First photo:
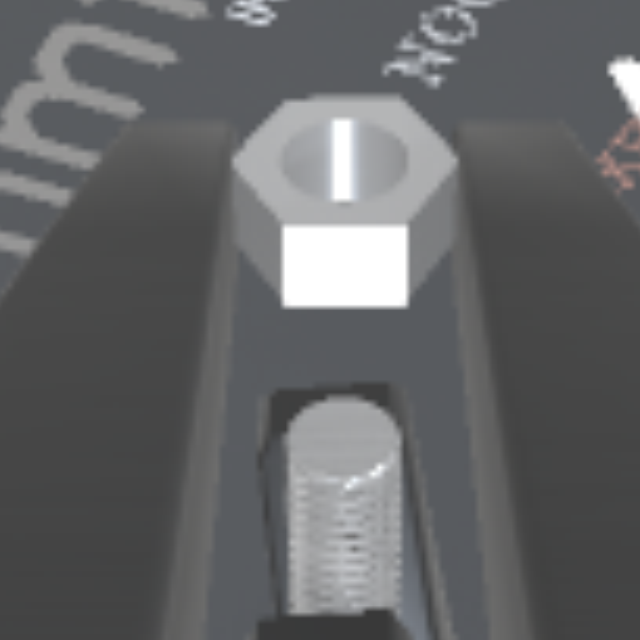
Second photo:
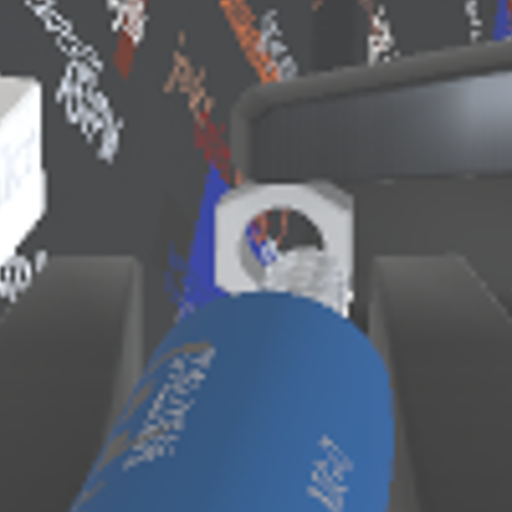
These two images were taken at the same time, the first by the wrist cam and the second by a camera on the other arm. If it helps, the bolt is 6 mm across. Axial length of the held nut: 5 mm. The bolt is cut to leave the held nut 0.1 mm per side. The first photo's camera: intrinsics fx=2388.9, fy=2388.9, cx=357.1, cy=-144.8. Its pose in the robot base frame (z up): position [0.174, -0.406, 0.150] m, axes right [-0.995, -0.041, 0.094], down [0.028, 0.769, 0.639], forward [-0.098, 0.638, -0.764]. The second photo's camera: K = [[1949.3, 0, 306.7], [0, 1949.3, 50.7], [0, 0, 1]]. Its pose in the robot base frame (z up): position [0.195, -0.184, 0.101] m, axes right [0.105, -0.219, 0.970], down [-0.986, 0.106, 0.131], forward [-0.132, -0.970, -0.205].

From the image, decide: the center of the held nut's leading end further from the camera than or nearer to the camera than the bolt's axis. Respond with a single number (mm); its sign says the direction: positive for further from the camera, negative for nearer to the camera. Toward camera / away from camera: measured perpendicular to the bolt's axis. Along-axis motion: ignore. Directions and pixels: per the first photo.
2.6

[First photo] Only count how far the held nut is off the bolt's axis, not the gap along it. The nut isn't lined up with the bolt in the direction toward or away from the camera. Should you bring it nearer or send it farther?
Nearer

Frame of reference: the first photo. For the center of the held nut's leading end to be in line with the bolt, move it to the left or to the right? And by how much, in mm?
left, 0.1 mm

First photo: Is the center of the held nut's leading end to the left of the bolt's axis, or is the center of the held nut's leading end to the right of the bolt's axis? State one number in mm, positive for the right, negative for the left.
0.1

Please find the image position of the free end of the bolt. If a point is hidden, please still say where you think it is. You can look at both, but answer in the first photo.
(343, 436)

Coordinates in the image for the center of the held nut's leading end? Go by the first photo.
(345, 241)

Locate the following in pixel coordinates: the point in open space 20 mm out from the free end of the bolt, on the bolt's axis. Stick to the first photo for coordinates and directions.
(341, 123)

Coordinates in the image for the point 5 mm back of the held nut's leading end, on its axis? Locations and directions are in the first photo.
(344, 161)

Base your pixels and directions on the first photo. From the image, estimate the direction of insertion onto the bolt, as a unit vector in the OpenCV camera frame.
[0.00, 0.85, 0.53]

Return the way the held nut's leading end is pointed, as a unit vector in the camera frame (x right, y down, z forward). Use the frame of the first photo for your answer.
[0.00, 0.85, 0.53]

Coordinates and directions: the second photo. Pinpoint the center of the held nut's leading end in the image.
(281, 250)

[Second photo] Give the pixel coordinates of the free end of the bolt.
(306, 290)

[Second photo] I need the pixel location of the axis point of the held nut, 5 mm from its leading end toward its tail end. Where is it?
(288, 233)

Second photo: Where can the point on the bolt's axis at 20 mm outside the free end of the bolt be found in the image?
(328, 218)

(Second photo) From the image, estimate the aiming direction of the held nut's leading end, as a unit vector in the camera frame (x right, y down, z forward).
[-0.08, 0.15, -0.98]

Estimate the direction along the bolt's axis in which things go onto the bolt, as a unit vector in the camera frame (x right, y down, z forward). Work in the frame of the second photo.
[-0.08, 0.15, -0.98]

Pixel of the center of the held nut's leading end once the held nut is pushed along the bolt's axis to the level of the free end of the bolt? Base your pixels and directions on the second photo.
(266, 290)

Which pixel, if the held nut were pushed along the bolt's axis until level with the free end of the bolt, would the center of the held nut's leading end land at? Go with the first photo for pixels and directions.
(345, 399)
